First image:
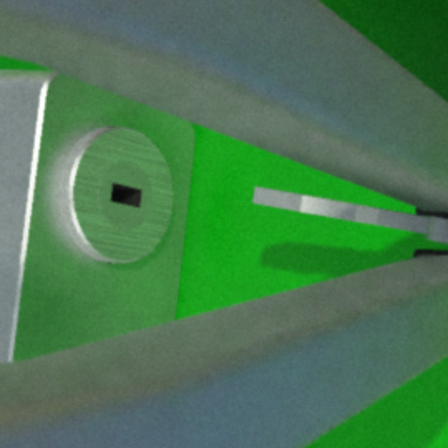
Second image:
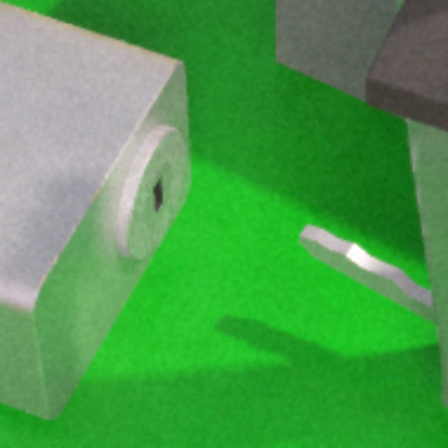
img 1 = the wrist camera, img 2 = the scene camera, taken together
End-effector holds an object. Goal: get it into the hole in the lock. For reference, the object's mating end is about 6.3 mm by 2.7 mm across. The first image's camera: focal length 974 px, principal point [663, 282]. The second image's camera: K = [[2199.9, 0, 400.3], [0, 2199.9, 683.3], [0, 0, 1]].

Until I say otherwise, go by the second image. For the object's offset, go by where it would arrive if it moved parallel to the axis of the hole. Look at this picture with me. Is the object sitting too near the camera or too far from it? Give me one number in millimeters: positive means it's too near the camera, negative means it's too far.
+1.1 mm
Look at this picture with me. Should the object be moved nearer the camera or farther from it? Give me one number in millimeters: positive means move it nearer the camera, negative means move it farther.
-1.1 mm
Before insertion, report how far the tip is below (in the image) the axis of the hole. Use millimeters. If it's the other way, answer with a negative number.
-1.9
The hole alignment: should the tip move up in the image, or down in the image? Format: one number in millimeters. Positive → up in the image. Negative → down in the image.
-1.9
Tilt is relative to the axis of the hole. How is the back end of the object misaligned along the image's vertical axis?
Tilted down
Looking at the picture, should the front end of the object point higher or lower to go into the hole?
lower
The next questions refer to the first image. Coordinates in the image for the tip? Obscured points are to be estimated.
[256, 194]
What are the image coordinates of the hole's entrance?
[126, 195]
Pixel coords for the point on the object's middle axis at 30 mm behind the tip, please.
[428, 225]
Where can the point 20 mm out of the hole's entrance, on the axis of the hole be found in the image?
[225, 200]
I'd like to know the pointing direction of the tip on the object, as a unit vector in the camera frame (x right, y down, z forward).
[-0.98, -0.18, 0.09]
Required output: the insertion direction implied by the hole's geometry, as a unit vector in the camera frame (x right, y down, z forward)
[-0.97, -0.06, 0.22]
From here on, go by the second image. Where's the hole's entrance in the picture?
[158, 195]
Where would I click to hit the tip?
[302, 232]
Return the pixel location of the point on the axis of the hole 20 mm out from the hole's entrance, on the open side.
[262, 230]
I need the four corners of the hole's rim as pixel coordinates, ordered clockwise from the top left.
[161, 175], [162, 202], [155, 215], [153, 188]
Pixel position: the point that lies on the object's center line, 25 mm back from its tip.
[427, 302]
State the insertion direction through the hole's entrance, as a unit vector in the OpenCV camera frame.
[-0.93, -0.34, 0.14]
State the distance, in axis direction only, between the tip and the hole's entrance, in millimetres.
27.4 mm
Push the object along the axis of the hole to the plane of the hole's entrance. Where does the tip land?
[159, 184]
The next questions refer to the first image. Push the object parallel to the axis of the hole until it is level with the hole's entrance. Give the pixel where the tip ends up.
[118, 188]
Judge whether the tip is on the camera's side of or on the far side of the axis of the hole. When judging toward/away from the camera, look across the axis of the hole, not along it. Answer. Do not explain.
camera's side
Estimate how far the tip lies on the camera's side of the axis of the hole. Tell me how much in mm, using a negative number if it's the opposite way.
1.9
